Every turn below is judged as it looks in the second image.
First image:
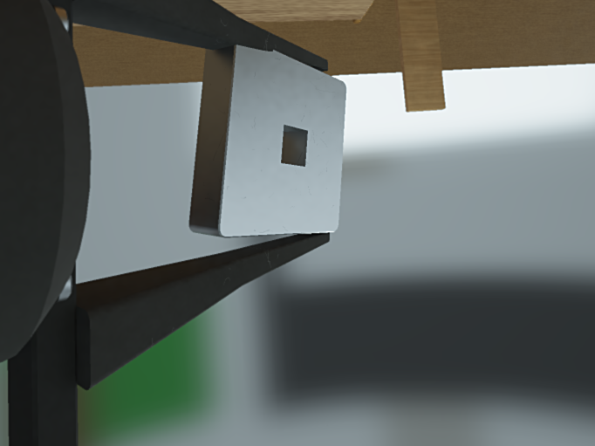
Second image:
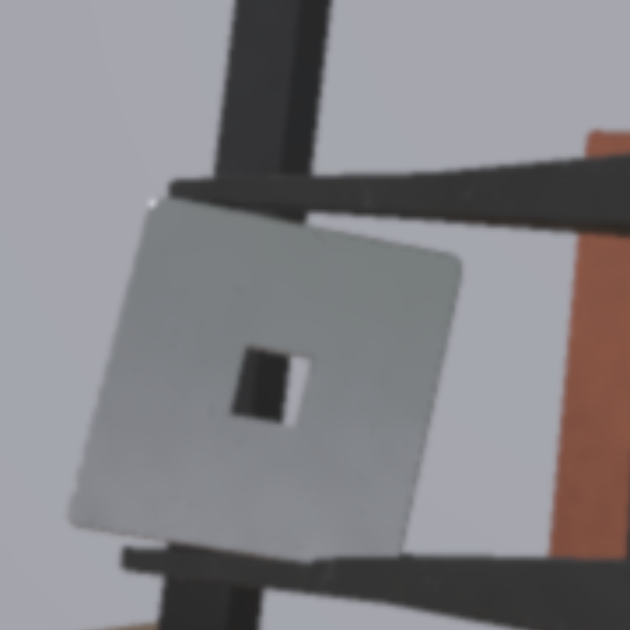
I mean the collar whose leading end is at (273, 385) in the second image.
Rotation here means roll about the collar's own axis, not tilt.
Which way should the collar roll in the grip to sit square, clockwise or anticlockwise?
Anticlockwise

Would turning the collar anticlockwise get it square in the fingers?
Yes
